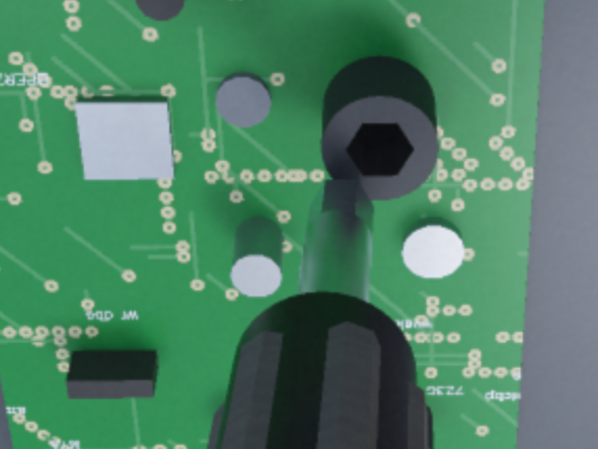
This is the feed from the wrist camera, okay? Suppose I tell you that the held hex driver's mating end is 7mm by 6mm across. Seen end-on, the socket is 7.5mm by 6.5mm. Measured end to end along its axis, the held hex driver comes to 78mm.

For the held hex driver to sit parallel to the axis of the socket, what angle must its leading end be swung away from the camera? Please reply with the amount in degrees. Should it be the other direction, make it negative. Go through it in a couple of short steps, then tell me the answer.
If it were straight, the held hex driver would be seen about 31° from end-on
It's seen about 22° from end-on
Its rear end leans 31 - 22 = 9° nearer to the camera, so its leading end points further from the camera
Final answer: -9
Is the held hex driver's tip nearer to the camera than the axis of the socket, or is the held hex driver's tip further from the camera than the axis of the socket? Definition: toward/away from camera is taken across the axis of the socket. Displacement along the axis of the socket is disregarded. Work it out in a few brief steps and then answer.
Leading end at (342, 204), socket at (379, 149)
Gap along the axis ≈ 2.4 mm
Pushed straight in, it lands at (342, 192)
Its miss has a component of 43.1 px further from the camera
Scale that way ≈ 8.09 px/mm
Offset = 43.1 / 8.09 = 5.3 mm
Final answer: Further
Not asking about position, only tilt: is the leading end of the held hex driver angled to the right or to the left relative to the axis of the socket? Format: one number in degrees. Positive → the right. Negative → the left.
2
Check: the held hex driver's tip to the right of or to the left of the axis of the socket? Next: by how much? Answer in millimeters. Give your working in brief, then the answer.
Leading end at (342, 204), socket at (379, 149)
Gap along the axis ≈ 2.4 mm
Pushed straight in, it lands at (342, 192)
Its miss has a component of 37.7 px to the left
Scale that way ≈ 9.21 px/mm
Offset = 37.7 / 9.21 = 4.1 mm
Final answer: Left, 4.1 mm
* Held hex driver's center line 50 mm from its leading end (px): (318, 434)
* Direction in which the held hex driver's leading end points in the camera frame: [0.02, -0.52, 0.86]
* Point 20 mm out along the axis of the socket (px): (381, 251)
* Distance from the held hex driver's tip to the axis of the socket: 6.7 mm
